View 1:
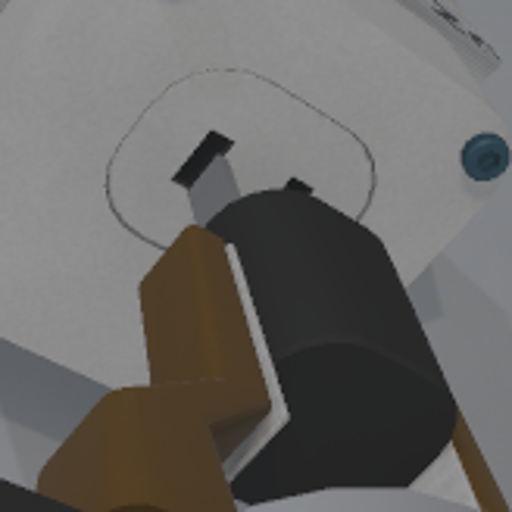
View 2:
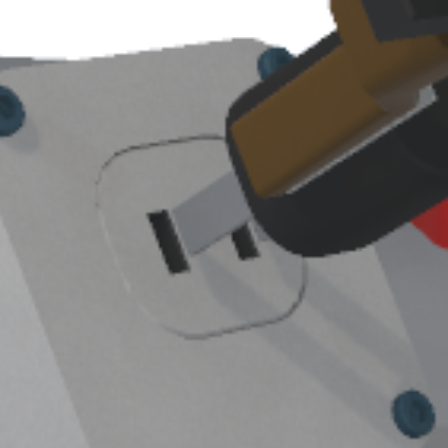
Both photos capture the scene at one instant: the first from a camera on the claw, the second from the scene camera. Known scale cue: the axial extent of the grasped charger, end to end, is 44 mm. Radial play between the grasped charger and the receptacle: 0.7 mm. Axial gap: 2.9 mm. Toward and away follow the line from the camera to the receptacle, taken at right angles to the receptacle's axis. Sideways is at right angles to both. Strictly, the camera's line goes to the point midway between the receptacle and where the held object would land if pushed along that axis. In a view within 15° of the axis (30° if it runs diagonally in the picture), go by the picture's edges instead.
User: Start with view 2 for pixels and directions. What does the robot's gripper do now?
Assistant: It's lined up and straight, so guide it straight in.
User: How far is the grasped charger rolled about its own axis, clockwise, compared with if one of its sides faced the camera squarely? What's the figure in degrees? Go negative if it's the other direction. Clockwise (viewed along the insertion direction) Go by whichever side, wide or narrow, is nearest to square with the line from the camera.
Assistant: 16
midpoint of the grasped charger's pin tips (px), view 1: (248, 197)
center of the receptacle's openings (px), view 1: (243, 184)
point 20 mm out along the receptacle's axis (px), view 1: (276, 279)
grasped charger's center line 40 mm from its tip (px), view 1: (323, 415)
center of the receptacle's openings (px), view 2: (204, 235)
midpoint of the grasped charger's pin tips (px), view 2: (218, 226)
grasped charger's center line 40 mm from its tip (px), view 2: (422, 95)
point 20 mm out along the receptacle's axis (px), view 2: (301, 173)
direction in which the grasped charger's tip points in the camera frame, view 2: [-0.60, 0.28, 0.75]
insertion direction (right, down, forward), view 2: [-0.60, 0.28, 0.75]
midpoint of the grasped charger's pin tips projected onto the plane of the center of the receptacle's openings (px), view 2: (204, 235)
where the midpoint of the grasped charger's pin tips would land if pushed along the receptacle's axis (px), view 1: (243, 184)
